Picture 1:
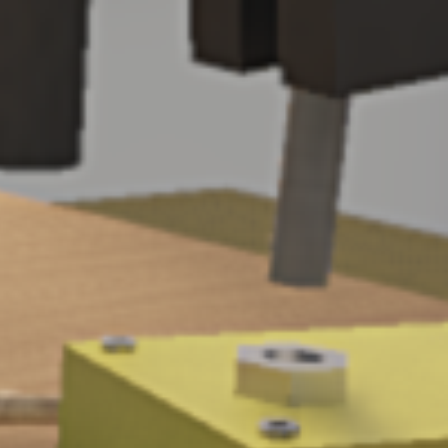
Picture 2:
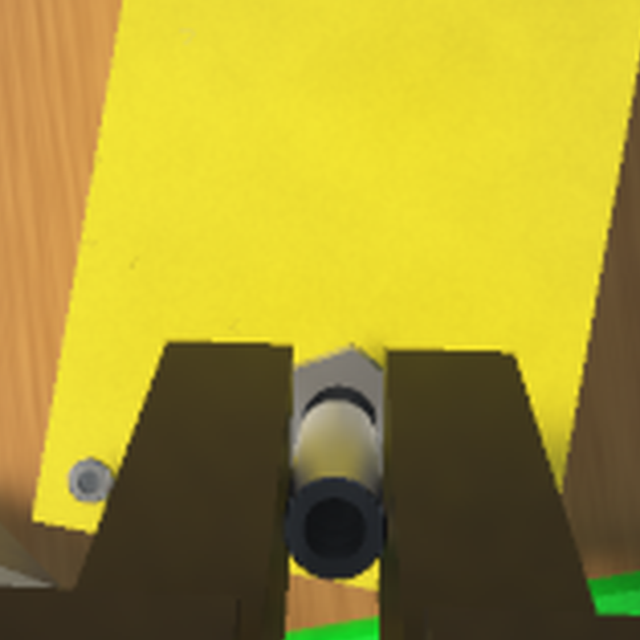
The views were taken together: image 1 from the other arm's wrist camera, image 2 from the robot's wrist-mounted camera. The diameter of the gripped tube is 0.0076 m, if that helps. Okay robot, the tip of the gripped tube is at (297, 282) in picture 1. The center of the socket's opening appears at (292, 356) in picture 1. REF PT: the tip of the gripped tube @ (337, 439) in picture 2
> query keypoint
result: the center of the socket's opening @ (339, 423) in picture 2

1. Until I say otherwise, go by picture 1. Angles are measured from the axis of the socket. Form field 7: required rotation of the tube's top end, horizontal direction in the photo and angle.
Left, 3°
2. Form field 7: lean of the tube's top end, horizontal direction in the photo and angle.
Right, 3°
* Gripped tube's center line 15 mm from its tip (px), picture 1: (312, 161)
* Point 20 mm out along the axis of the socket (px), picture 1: (303, 195)
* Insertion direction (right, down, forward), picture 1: [-0.06, 0.98, 0.16]
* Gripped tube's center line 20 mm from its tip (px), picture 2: (336, 470)
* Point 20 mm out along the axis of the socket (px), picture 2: (332, 459)
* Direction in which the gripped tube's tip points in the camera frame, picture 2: [0.08, 0.03, 1.00]
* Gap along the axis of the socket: 9.2 mm
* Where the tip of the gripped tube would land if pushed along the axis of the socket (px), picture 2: (340, 423)
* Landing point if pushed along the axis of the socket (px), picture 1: (292, 356)
